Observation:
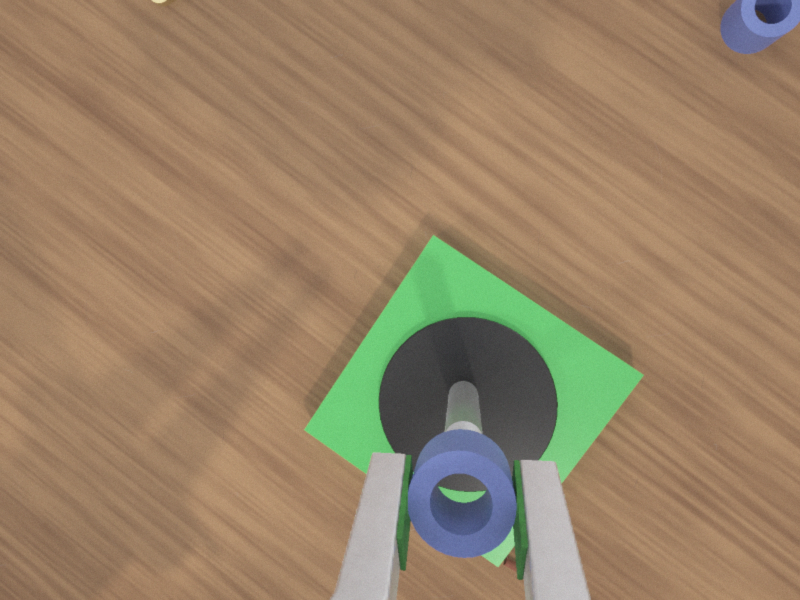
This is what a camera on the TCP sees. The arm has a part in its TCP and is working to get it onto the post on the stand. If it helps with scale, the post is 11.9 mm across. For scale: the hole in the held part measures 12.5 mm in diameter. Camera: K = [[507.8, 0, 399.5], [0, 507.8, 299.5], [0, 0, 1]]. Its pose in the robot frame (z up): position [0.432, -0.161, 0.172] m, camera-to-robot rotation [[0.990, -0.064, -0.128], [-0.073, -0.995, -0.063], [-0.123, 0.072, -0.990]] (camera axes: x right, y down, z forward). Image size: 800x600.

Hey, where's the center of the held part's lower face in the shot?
(462, 475)
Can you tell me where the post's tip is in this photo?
(463, 442)
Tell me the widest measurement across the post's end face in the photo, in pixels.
27
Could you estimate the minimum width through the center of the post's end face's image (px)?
25
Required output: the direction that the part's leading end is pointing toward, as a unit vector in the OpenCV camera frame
[0.14, -0.03, 0.99]
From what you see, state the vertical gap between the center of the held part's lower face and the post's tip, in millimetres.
35.7
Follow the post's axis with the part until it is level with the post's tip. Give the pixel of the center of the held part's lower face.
(462, 426)
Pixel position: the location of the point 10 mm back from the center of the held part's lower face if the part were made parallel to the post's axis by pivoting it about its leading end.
(462, 495)
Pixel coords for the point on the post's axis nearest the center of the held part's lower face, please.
(463, 496)
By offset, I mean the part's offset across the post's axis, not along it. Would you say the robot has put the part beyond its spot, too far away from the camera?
No
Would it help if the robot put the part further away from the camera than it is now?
Yes
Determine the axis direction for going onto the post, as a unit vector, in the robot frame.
[0.00, 0.00, -1.00]
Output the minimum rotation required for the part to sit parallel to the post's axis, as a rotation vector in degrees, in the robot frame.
[2, 1, 0]
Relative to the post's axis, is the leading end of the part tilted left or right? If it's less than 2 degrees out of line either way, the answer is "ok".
ok
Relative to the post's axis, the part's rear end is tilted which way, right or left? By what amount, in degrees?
1 degree left
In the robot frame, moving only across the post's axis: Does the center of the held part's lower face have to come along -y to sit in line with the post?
Yes
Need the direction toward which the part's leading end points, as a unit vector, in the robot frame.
[0.01, -0.04, -1.00]
